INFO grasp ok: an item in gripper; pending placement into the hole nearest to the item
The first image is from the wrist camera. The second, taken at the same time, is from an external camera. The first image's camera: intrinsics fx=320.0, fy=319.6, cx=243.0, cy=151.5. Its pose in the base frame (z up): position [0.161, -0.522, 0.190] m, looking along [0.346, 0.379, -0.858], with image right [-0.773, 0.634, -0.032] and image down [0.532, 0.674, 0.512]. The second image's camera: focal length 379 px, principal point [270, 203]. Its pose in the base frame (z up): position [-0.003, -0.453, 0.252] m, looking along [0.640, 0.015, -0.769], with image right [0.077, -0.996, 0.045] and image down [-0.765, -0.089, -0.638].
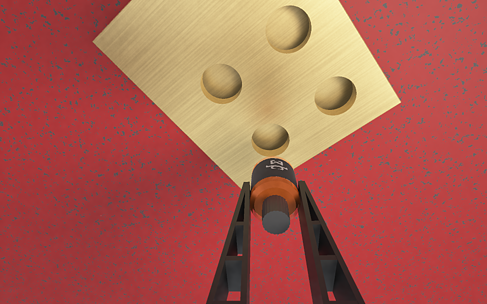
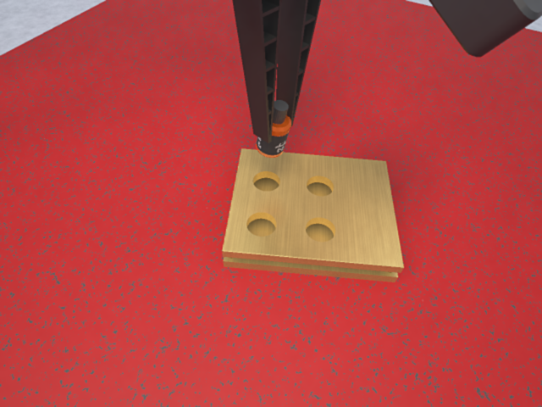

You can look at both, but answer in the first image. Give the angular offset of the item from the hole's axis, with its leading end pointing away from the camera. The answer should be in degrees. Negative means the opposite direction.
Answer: 10
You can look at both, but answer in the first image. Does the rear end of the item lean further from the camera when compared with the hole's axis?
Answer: no
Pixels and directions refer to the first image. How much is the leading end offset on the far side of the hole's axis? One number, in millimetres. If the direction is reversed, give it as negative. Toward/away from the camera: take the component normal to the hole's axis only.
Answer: -0.7
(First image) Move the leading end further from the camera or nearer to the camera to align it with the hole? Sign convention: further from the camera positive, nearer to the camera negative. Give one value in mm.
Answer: 0.7
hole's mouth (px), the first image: [270, 140]
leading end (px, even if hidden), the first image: [272, 174]
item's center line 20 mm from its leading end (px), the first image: [274, 193]
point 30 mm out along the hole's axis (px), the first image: [272, 168]
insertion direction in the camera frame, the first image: [0.03, -0.51, 0.86]
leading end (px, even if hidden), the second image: [269, 148]
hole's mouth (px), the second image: [266, 181]
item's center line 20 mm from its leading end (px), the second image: [274, 129]
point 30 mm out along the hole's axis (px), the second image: [268, 154]
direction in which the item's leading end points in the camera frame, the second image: [-0.18, 0.55, 0.81]
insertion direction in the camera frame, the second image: [-0.05, 0.64, 0.77]
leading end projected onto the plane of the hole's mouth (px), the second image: [267, 181]
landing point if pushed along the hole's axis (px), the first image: [270, 139]
